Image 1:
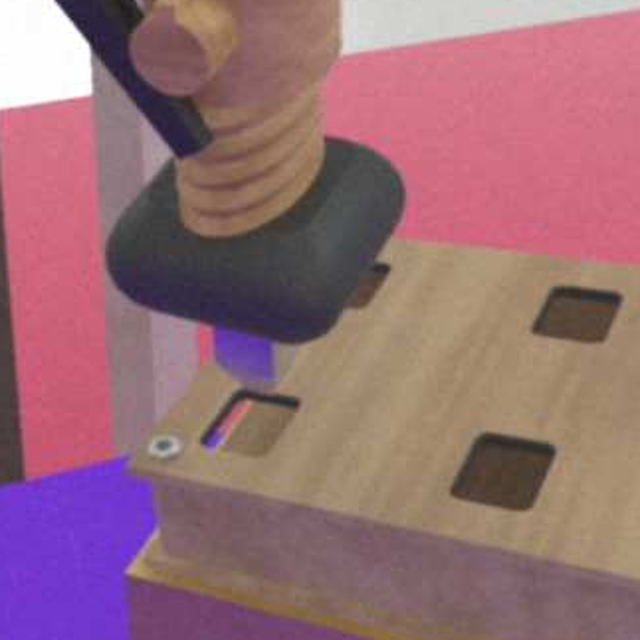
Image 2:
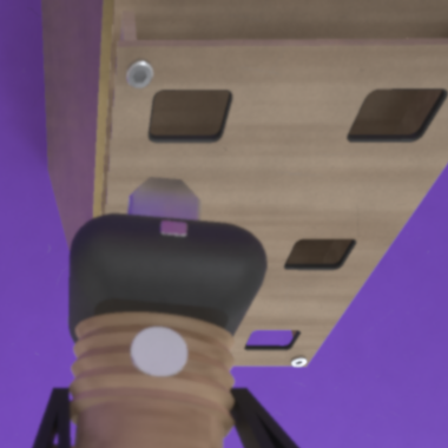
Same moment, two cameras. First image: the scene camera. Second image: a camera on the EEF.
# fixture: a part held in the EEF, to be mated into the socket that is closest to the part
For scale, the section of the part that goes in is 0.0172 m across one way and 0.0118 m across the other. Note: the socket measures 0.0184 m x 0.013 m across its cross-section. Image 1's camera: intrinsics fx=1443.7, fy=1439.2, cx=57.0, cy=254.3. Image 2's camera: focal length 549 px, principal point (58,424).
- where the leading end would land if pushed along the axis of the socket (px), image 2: (159,145)
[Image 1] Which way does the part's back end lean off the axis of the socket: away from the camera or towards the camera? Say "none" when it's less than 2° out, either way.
towards
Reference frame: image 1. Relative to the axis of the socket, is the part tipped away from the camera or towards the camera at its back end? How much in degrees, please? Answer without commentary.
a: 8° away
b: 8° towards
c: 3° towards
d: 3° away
b
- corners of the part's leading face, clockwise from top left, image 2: (147,176), (183,179), (178,197), (144,194)
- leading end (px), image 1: (266,376)
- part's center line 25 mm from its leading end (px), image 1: (259,265)
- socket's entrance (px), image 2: (188,117)
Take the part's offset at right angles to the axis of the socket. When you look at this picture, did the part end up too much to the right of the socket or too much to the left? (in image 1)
right
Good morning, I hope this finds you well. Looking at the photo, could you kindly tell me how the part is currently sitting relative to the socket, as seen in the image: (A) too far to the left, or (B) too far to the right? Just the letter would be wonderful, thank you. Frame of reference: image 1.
B
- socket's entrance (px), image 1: (250,421)
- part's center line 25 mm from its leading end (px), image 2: (158,269)
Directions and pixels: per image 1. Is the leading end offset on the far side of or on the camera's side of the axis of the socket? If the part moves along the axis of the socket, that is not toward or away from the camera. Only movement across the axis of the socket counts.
camera's side
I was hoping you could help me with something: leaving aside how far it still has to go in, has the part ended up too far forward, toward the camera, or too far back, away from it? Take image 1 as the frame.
forward
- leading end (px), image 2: (163,187)
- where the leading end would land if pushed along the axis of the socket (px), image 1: (275,448)
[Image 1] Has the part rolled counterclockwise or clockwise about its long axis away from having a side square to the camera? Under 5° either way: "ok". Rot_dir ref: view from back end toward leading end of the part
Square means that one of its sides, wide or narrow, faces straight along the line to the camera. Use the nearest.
clockwise
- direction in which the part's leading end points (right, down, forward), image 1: [0.14, 0.79, 0.59]
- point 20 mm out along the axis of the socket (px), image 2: (196,171)
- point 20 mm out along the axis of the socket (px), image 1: (238,332)
